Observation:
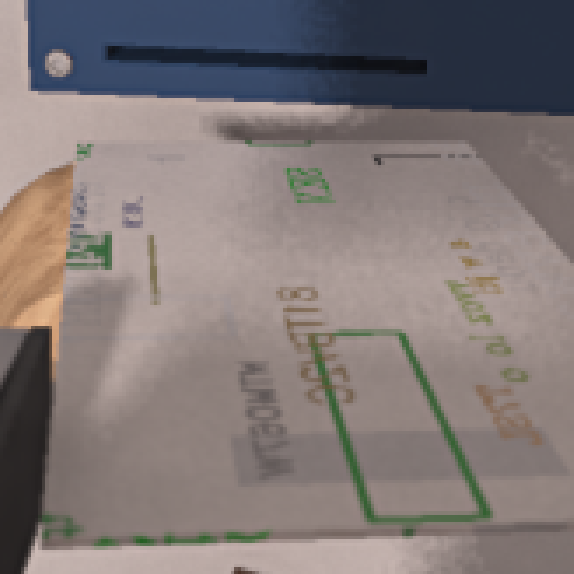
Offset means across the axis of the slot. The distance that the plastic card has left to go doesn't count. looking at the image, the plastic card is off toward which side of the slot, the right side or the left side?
the right side

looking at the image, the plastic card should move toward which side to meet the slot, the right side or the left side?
the left side

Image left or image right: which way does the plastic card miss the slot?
Image right

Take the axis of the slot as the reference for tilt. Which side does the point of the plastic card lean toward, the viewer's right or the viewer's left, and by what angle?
The viewer's left, 8°
